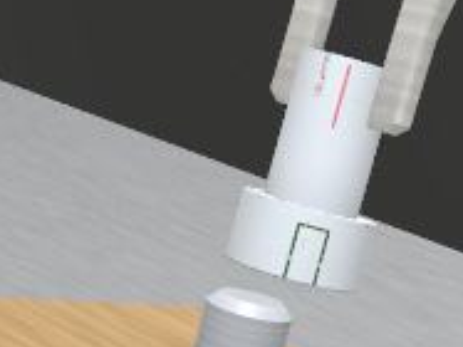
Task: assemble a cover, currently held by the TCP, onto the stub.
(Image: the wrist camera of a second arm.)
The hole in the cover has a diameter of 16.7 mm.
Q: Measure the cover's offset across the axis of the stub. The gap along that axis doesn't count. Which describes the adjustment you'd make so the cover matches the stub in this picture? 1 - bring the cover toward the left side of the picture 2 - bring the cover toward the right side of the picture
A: 1

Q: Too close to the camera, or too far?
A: Too far.

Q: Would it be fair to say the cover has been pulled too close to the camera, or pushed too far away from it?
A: pushed

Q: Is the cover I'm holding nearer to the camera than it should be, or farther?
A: It's farther than it should be.

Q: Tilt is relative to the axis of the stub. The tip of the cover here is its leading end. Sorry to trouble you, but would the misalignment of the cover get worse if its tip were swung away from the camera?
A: No

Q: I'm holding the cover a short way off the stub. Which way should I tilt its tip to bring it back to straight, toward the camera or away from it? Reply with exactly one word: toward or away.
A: away
